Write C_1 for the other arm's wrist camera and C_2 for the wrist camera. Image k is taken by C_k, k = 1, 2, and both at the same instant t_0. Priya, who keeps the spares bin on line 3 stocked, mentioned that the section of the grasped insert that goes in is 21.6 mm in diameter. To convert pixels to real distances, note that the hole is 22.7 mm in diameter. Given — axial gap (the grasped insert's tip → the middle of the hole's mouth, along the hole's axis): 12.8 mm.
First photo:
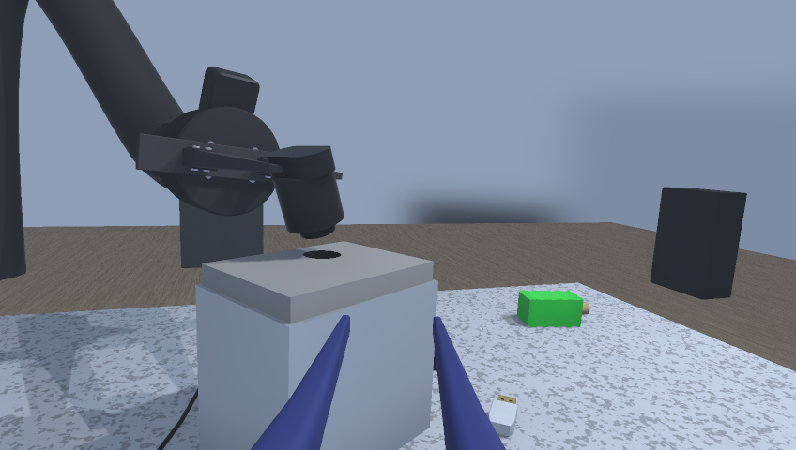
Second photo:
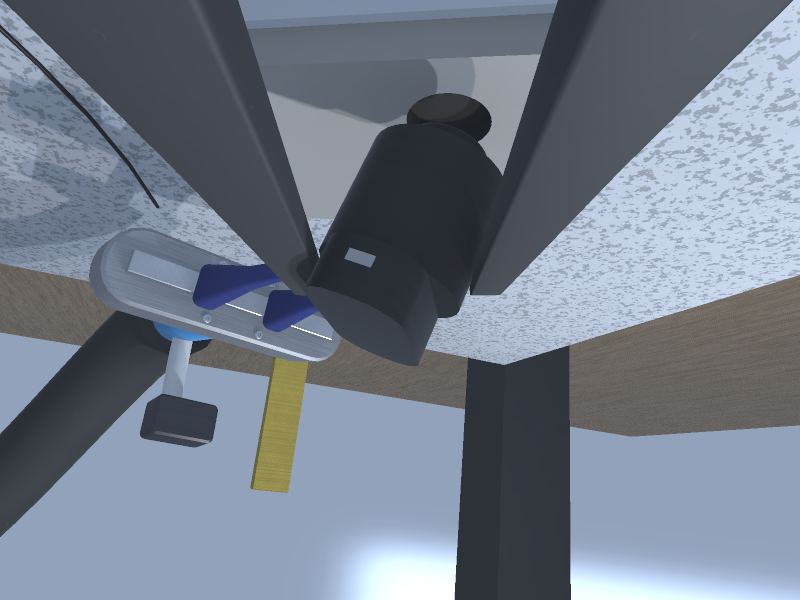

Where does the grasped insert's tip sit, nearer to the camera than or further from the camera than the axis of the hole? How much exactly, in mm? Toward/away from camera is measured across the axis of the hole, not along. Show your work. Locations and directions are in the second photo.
The second photo: leading end at (448, 151), hole at (448, 122)
The first photo: leading end at (318, 232), hole at (322, 254)
Let g be the gap along the axis, d the offset away from the second photo's camera, and s the offset to the right in the second photo
s ≈ 0.5 mm
In the second photo it looks 6.8 mm out along the axis: 0.79 g + 0.61 d = 6.8
In the first photo it looks 13.5 mm out along the axis: 0.98 g - 0.18 d + 0.12 s = 13.5
Solving: g = 12.7 mm, d = -5.3 mm
Answer: nearer, 5.3 mm

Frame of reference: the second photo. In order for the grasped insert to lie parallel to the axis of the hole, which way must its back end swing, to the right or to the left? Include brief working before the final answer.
Leading end at (448, 151)
50 mm back along its center line: (366, 329)
If it were straight, that would be at (433, 344)
The difference has a component of 68.0 px to the left
At about 4.49 px/mm, that's 68.0 / 4.49 = 15.1 mm
Its back end leans asin(15.1 / 50) = 18° that way, so its leading end points to the right
Answer: right
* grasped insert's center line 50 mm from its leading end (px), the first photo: (297, 151)
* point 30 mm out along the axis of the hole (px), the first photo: (323, 204)
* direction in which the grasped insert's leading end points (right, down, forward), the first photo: [0.17, 0.92, 0.36]
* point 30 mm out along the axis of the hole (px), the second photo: (440, 222)
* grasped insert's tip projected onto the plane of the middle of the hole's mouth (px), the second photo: (451, 109)
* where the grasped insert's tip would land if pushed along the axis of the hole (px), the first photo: (318, 252)
